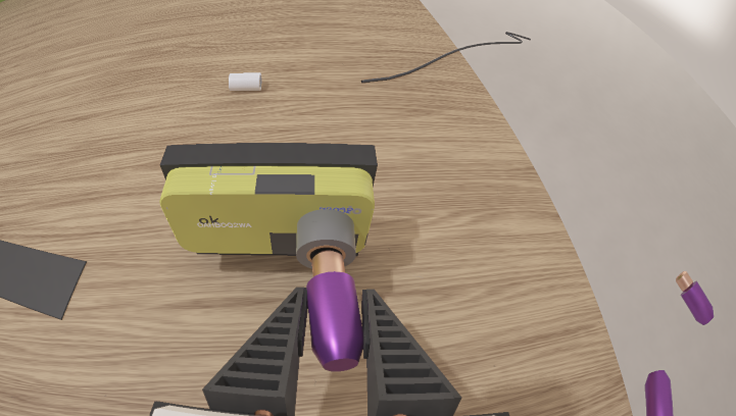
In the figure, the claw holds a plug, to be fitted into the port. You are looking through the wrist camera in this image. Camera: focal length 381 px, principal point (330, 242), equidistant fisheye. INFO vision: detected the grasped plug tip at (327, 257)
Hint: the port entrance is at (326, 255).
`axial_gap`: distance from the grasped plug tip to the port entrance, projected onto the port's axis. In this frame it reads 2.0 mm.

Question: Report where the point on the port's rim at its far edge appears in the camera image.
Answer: (326, 264)
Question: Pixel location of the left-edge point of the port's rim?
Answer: (309, 256)
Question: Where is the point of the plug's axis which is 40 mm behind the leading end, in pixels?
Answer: (338, 346)
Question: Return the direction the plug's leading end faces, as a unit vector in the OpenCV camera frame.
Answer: [-0.11, -0.77, 0.63]
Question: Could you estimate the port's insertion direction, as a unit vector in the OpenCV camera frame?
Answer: [-0.02, -0.84, 0.54]
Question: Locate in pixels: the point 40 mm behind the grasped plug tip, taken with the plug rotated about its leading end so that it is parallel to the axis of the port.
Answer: (328, 351)
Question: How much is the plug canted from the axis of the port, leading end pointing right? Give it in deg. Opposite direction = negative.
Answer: -5
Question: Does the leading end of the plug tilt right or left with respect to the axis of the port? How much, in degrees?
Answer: left, 5 degrees
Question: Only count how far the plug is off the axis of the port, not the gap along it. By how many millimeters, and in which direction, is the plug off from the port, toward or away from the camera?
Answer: 2.2 mm toward the camera
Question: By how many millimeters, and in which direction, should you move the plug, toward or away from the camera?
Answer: 2.2 mm away from the camera
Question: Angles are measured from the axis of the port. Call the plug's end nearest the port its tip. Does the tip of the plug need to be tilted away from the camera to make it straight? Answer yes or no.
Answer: no
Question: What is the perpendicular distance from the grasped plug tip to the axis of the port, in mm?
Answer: 2.2 mm
